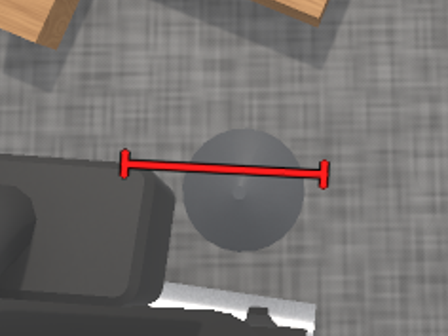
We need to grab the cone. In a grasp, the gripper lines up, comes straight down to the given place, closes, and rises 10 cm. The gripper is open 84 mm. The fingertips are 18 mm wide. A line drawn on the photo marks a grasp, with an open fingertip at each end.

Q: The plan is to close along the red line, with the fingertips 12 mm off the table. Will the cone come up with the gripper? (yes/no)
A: no
